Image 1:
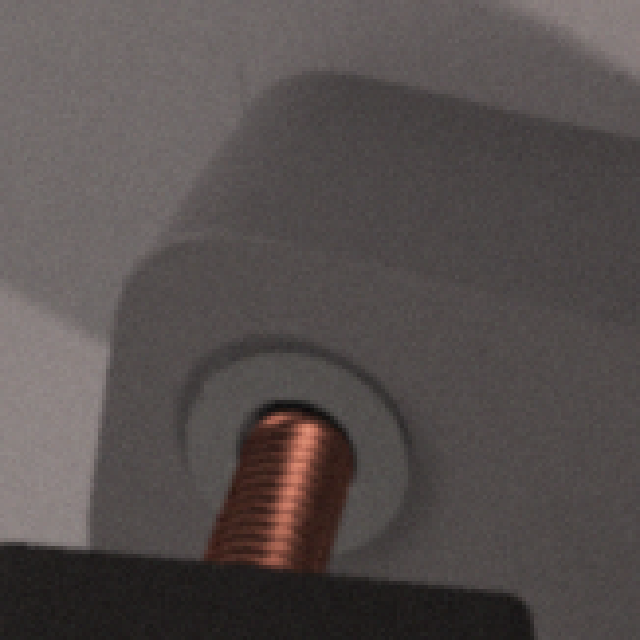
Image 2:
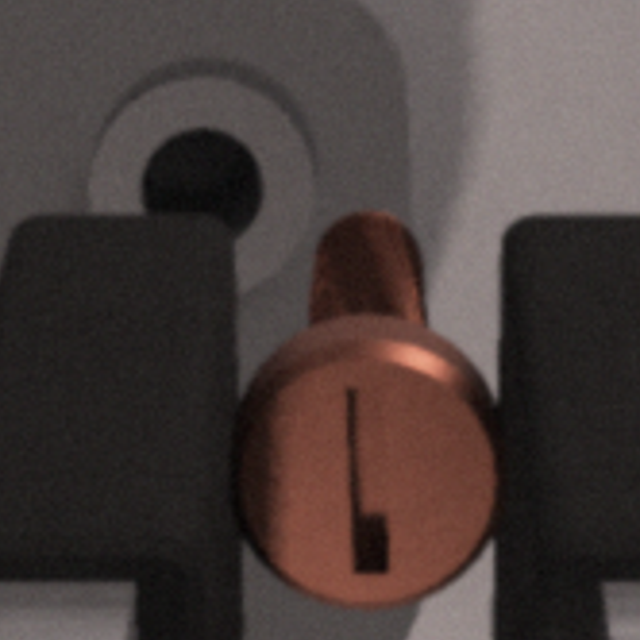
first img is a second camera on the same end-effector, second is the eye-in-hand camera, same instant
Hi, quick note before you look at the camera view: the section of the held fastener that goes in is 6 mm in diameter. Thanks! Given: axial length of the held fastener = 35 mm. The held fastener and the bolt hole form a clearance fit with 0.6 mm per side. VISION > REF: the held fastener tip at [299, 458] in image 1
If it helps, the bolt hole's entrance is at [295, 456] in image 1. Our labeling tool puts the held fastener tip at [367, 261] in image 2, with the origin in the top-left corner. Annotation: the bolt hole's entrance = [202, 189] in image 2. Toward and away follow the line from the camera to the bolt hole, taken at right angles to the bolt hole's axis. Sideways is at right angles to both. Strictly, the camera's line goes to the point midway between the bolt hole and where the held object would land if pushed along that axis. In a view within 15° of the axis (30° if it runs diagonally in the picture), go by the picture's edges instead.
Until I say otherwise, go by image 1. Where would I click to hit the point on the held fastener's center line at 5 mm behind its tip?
[279, 518]

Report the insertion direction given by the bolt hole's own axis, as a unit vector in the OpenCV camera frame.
[0.27, -0.35, 0.90]

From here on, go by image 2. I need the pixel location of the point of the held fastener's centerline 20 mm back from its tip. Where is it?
[367, 371]

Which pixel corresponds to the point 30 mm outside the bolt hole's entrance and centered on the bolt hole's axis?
[234, 288]

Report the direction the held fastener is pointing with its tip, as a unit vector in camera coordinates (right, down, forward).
[0.00, -0.16, 0.99]

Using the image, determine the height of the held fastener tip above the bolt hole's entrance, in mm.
13.3

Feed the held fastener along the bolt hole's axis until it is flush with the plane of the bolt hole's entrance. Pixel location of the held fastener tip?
[342, 220]

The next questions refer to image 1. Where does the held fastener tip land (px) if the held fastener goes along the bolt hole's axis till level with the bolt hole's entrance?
[356, 343]

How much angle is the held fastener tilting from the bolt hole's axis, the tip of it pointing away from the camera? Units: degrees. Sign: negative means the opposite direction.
-6

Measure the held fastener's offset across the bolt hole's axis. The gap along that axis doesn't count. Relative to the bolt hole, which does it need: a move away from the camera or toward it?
away

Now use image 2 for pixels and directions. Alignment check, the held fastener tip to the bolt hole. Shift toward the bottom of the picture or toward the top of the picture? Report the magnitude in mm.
2.0 mm up

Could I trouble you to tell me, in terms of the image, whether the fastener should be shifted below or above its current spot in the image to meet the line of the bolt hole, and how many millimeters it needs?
Above, 2.0 mm
